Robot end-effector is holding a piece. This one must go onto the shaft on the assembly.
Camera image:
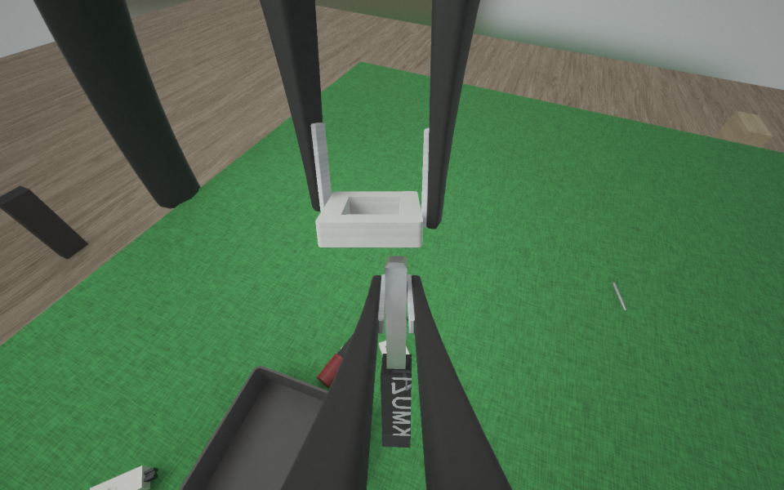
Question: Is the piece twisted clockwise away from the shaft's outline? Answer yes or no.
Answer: No

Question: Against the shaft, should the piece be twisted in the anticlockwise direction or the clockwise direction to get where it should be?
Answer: clockwise

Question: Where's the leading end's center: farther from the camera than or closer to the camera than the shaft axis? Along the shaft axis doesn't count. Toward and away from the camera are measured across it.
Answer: Farther

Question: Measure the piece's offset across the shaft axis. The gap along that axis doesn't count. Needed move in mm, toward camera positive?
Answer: 2.7 mm

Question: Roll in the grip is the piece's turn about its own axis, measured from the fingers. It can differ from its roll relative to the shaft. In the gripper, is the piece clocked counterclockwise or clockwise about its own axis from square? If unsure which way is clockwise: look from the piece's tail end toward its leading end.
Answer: Counterclockwise

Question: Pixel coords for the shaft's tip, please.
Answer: (396, 259)

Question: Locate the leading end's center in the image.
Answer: (373, 227)

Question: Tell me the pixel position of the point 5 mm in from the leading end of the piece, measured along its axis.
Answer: (373, 214)

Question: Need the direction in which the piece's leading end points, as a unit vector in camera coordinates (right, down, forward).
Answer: [0.00, 0.90, 0.43]

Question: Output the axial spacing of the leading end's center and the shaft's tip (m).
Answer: 0.0112 m

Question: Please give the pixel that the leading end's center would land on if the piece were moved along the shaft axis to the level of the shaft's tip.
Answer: (374, 256)

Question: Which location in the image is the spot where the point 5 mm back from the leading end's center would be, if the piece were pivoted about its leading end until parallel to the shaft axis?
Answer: (373, 214)
